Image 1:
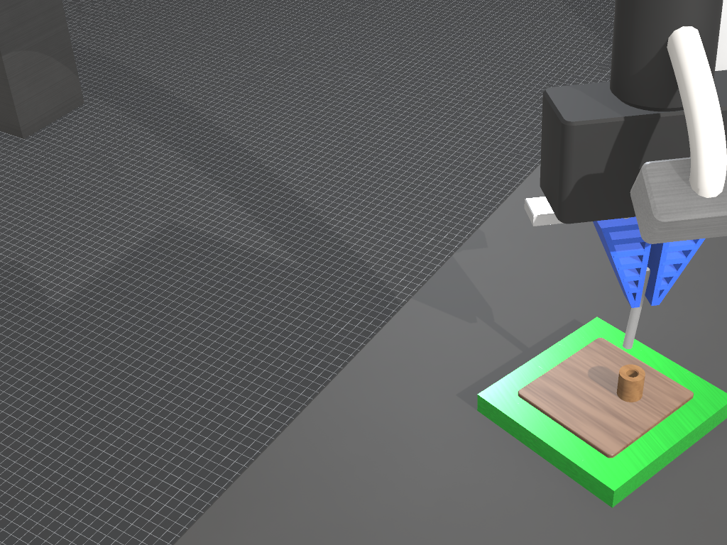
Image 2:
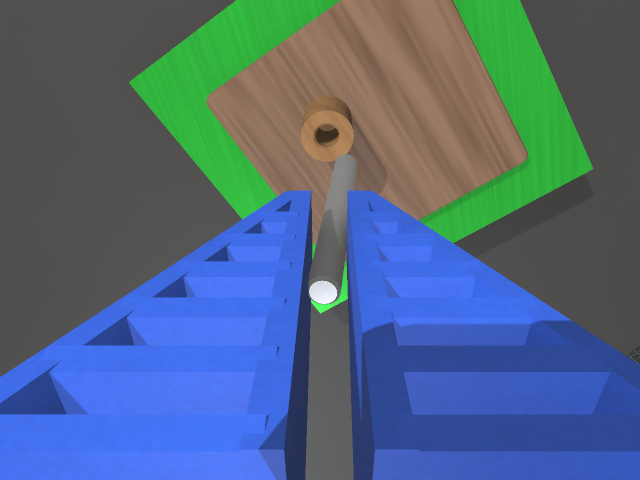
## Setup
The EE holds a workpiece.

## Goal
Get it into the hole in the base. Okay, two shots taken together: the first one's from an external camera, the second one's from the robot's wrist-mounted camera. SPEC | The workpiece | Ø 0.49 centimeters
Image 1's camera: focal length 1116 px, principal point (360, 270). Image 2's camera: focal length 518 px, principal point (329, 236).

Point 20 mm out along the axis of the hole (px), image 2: (327, 166)
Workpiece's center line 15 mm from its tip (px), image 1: (632, 323)
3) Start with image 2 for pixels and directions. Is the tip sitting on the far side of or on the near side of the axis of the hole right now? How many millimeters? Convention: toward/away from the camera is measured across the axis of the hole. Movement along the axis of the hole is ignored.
0.5 mm to the far side
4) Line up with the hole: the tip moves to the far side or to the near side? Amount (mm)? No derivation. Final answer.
0.5 mm to the near side
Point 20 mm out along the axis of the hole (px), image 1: (635, 343)
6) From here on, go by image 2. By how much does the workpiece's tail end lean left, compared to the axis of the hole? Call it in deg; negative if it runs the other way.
+5
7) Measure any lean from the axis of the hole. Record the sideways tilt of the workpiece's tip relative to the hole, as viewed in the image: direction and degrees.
Right, 5°
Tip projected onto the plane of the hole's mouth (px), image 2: (344, 137)
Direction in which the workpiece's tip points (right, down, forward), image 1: [-0.04, 0.81, 0.58]
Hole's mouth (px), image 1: (632, 372)
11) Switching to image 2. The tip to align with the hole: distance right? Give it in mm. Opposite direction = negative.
-4.2
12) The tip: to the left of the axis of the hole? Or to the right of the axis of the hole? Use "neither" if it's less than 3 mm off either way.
Right
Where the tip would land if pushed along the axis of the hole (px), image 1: (624, 373)
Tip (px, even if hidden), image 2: (346, 163)
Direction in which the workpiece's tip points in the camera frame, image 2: [0.09, -0.48, 0.87]
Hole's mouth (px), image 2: (327, 136)
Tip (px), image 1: (627, 346)
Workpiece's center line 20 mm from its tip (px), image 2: (339, 202)
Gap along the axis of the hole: 18.0 mm
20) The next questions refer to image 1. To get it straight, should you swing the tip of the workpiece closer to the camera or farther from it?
farther
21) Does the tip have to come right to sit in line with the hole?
Yes
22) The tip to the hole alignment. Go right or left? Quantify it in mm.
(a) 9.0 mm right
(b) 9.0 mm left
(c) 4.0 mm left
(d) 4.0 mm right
d
